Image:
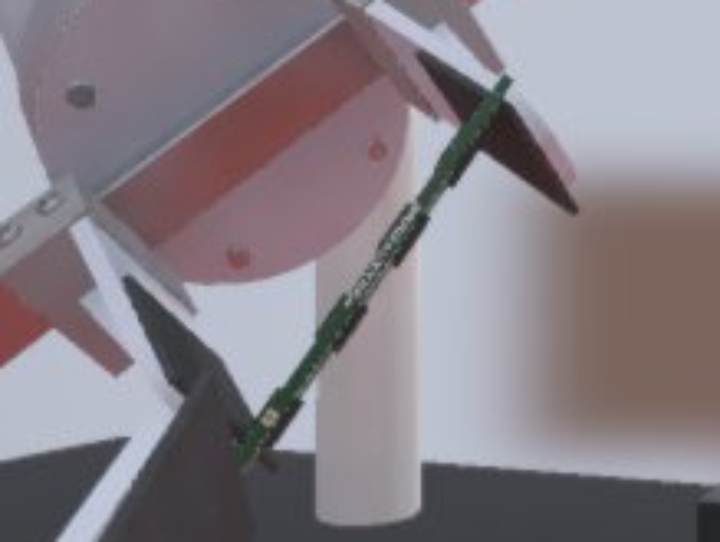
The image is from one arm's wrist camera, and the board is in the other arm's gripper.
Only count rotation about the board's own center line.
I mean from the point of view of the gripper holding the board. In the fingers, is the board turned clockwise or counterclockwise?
clockwise

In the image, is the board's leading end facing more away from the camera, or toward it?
toward

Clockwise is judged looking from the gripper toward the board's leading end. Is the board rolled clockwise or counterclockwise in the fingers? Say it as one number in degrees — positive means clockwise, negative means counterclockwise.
16.0
